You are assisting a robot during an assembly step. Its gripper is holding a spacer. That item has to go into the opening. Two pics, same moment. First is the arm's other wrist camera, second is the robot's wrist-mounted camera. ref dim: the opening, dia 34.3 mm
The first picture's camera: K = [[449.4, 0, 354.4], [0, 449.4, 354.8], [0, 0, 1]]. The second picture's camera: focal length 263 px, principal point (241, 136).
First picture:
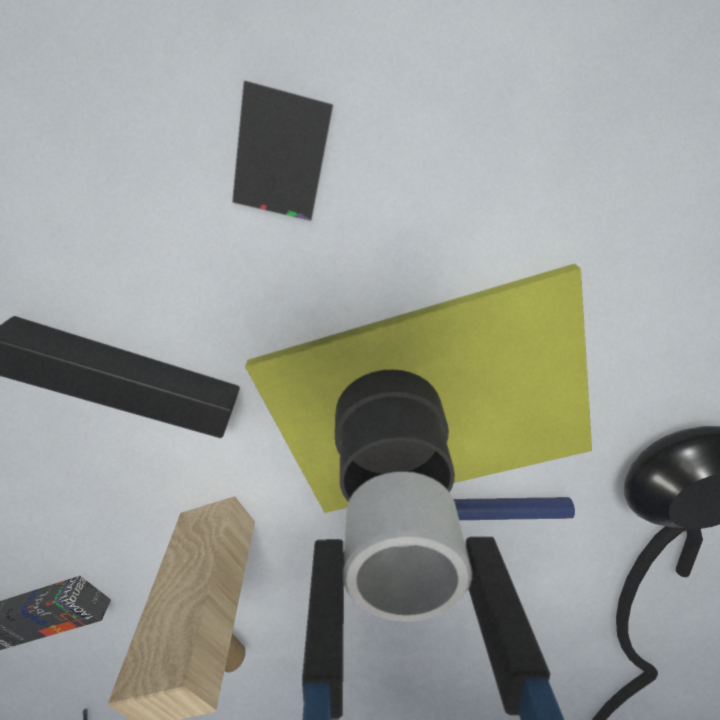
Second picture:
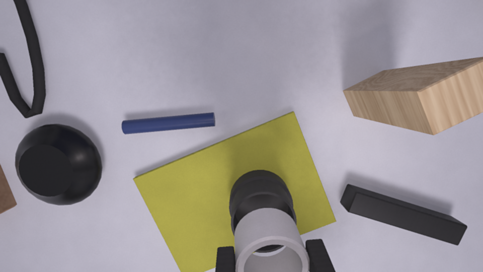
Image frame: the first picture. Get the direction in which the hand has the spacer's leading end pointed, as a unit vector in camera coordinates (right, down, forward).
[0.02, -0.42, 0.91]

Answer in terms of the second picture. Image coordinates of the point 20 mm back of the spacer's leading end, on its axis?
(272, 265)

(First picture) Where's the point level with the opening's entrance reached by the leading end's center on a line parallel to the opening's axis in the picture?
(396, 481)

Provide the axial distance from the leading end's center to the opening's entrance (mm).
13.3 mm

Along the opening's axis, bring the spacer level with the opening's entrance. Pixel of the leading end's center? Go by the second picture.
(263, 222)

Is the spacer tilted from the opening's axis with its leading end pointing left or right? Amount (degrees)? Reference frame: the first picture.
Right, 1.4°

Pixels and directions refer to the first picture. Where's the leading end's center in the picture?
(401, 515)

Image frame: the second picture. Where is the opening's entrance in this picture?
(263, 223)

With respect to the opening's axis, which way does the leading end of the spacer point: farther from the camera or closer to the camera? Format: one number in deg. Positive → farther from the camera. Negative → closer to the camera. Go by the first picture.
+7.0

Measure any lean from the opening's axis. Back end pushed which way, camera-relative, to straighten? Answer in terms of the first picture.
Away from the camera.

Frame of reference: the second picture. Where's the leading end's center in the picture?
(266, 235)

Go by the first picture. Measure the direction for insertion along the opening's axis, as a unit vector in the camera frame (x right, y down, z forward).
[-0.02, -0.52, 0.85]

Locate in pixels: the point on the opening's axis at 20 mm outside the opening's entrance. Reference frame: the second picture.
(267, 243)

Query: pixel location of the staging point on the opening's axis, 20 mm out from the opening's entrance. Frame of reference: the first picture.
(403, 535)

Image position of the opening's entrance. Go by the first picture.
(397, 481)

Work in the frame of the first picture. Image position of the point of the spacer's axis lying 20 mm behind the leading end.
(406, 573)
